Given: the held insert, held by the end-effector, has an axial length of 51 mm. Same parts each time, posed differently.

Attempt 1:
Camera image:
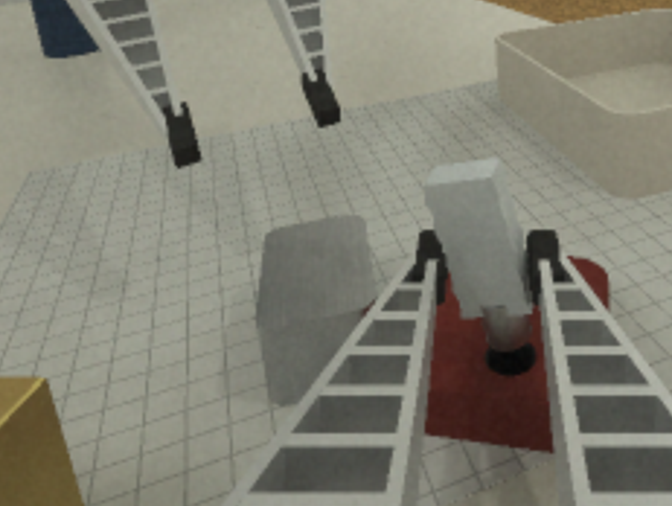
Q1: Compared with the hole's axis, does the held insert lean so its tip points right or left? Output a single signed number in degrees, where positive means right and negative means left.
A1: 11
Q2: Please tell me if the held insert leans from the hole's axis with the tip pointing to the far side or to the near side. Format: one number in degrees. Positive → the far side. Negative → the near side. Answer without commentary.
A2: 0
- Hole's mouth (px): [510, 356]

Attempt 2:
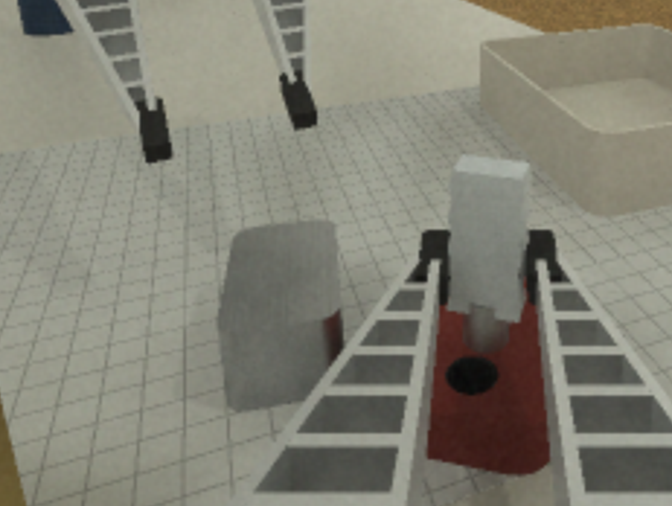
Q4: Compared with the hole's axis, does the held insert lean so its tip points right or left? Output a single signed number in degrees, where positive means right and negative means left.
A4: -2
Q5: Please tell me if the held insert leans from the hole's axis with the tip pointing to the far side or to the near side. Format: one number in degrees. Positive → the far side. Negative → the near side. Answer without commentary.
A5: -2
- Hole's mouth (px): [471, 374]

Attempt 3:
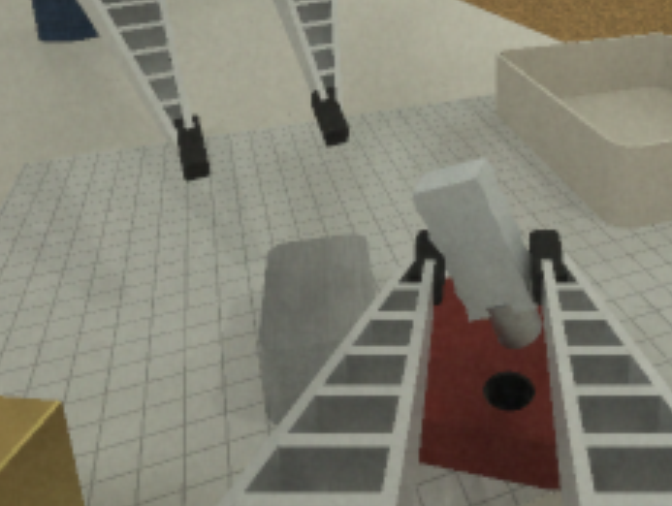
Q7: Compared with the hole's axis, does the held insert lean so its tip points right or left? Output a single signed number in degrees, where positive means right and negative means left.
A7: 22
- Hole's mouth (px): [509, 390]

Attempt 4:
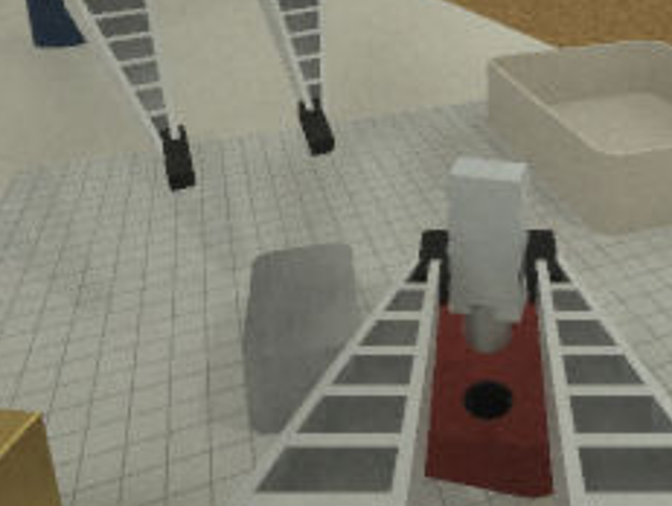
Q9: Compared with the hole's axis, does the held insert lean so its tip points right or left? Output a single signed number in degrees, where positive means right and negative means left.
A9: 0
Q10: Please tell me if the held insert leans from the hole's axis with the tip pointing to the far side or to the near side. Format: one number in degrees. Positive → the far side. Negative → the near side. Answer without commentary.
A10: 0
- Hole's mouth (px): [488, 399]

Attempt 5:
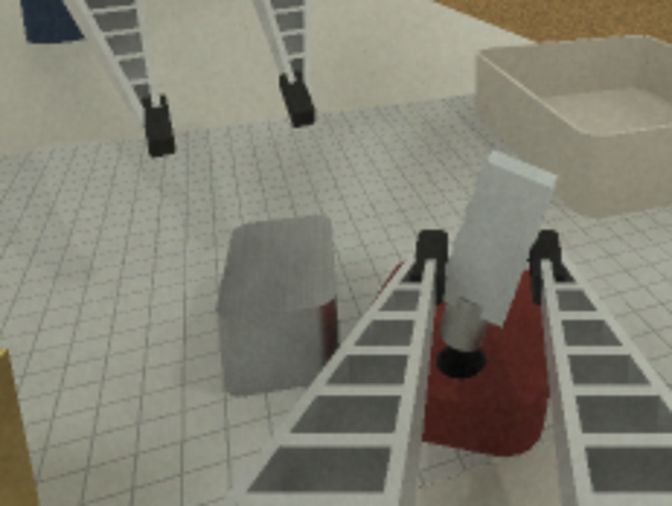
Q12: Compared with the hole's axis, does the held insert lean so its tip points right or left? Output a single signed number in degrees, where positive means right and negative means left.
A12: -19
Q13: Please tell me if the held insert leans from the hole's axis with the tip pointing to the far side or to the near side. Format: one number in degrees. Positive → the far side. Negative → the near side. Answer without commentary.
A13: -2
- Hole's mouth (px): [461, 360]
